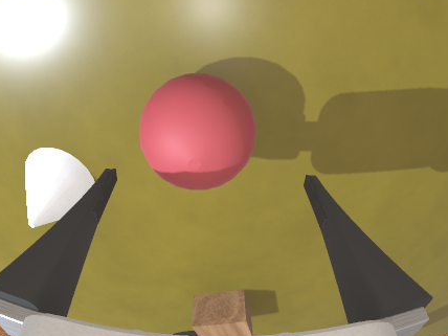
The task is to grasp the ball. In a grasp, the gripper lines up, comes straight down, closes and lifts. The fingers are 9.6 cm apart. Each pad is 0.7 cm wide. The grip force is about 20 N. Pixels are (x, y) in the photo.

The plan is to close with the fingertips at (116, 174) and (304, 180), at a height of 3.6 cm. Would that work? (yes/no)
no
